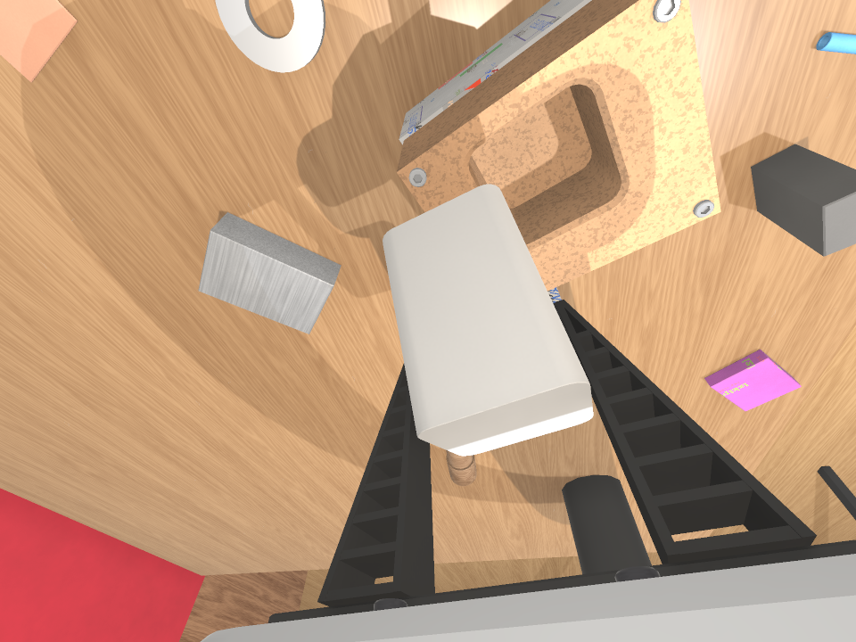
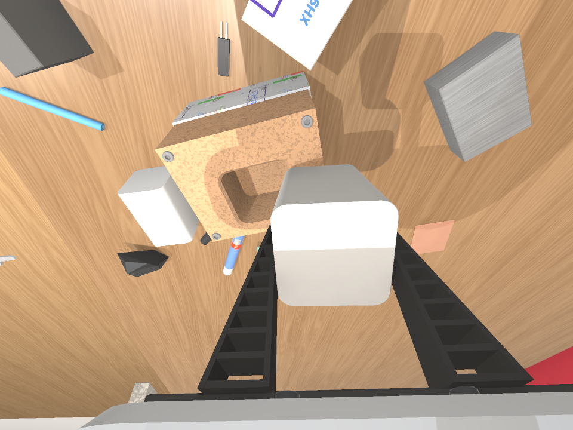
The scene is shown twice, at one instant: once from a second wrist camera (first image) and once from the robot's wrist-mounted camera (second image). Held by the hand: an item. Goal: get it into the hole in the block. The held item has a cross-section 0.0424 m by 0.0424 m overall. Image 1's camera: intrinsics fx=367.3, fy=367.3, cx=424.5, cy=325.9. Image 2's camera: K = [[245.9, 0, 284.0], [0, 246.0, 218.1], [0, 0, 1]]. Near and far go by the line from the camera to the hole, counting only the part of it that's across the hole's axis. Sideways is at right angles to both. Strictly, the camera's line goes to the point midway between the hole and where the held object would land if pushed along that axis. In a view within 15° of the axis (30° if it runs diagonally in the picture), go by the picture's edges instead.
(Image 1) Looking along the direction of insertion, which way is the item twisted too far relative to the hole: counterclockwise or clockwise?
clockwise
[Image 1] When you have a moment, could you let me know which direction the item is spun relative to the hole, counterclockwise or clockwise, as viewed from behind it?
Clockwise
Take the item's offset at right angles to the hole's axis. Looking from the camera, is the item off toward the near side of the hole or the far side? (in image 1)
Far side
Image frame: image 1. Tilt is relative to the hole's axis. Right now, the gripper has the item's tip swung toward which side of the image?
Left
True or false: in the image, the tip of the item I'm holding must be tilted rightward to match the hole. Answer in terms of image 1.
True
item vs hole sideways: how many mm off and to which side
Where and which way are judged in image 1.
37.2 mm, left
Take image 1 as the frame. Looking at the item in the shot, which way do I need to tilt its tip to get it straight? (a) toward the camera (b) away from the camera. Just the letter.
b
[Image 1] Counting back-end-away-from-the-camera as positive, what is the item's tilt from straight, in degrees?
19 degrees
